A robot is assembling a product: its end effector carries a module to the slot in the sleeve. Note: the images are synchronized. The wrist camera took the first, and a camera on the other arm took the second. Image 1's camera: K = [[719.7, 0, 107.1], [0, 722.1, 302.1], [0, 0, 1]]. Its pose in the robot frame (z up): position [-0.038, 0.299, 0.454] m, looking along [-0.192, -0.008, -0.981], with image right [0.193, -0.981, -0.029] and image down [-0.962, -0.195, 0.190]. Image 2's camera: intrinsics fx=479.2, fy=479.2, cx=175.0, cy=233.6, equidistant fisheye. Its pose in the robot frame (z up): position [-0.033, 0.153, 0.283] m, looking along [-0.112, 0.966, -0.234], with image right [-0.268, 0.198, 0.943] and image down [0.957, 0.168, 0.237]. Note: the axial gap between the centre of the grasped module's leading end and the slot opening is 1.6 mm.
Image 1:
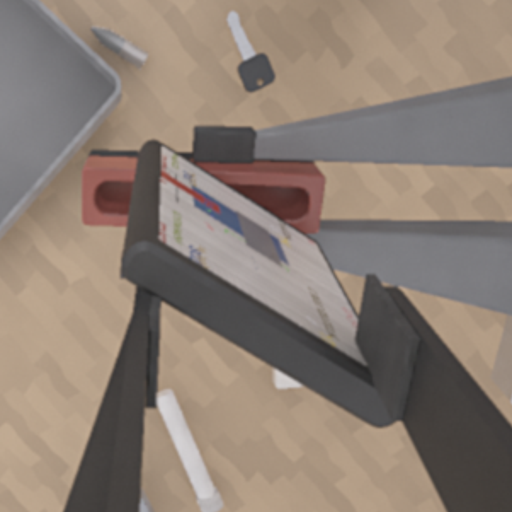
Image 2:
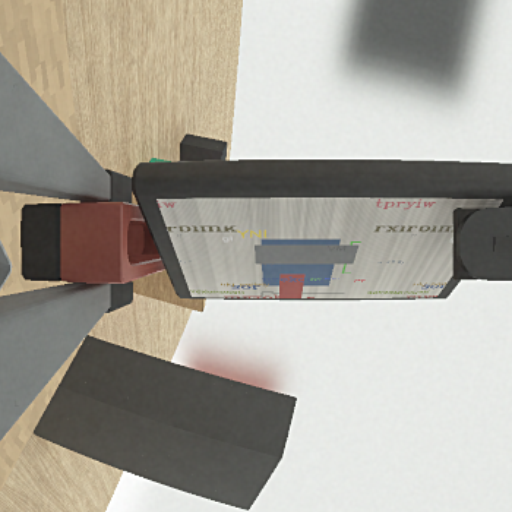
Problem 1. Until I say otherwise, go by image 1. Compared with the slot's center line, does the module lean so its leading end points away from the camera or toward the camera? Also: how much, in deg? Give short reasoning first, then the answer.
If it were straight, the module would be seen about 17° from end-on
It's seen about 17° from end-on
Its back end leans 17 - 17 = 0°
So: 0 degrees
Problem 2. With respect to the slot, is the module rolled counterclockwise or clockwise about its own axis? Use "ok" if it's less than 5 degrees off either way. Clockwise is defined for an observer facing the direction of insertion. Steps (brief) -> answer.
Across its leading end, its midline runs from (224, 211) to (236, 194)
Matched to the slot, that would run from (229, 212) to (231, 192)
So it's rolled about 31° clockwise
So: clockwise
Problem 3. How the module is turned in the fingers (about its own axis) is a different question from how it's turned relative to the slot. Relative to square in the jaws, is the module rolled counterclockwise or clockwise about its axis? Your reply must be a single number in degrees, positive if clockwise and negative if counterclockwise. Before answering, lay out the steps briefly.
Across its leading end, its midline runs from (224, 211) to (236, 194)
Square in the fingers, that would run from (229, 212) to (231, 192)
So it's rolled about 31° clockwise
So: 31
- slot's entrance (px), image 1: (201, 201)
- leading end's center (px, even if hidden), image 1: (230, 202)
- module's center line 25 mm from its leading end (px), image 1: (238, 232)
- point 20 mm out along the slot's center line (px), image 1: (204, 224)
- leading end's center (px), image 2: (159, 242)
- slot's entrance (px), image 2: (160, 240)
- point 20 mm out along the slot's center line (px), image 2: (234, 240)
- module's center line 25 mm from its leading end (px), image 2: (258, 242)
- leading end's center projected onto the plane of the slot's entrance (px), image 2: (153, 242)
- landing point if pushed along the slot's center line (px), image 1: (229, 201)
